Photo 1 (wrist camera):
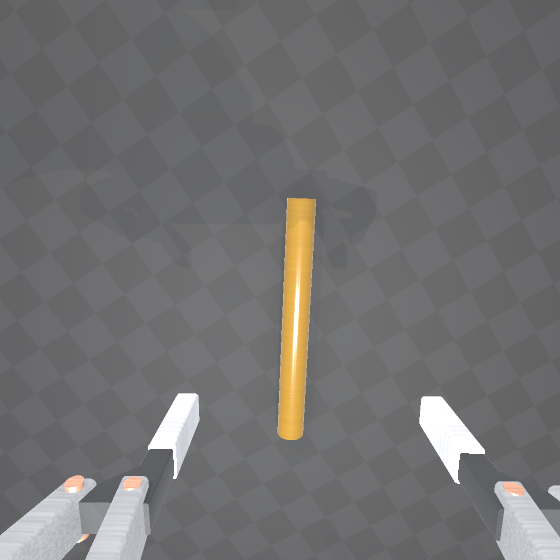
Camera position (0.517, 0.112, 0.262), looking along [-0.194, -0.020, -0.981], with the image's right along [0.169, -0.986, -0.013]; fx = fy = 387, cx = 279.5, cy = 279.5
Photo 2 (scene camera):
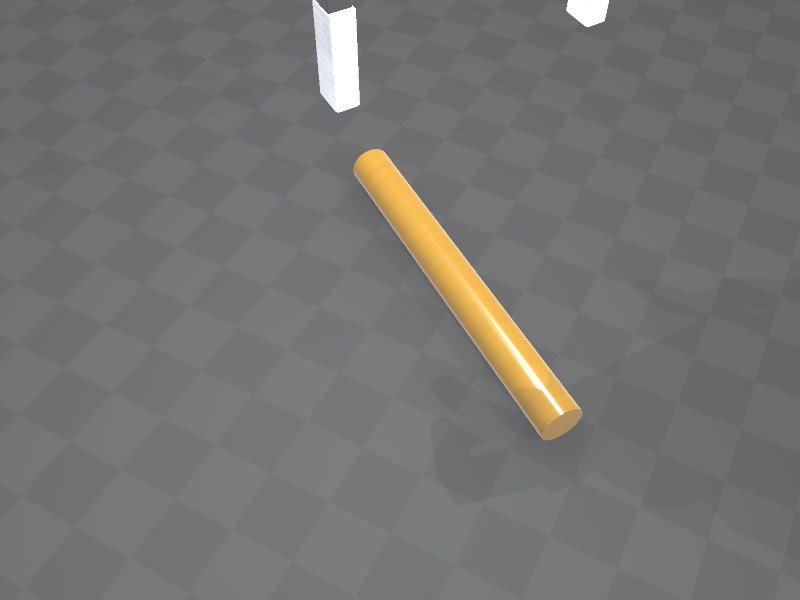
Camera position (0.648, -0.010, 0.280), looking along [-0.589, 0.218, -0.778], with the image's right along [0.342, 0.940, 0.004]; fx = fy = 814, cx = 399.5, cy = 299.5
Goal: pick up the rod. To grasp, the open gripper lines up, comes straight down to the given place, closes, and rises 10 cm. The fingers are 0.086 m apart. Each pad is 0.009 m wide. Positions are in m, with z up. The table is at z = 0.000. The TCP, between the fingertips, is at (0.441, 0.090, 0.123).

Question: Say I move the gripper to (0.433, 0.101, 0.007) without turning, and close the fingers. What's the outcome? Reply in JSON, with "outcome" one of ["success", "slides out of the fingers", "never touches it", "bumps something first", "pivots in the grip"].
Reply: {"outcome": "success"}

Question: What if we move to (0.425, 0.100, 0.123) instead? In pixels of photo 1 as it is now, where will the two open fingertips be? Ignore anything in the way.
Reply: (167, 439) and (383, 442)

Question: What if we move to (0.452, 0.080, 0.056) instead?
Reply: (245, 331) and (400, 332)

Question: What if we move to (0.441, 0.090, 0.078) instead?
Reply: (218, 360) and (389, 362)

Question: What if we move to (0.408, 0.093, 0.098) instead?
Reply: (195, 443) and (377, 445)
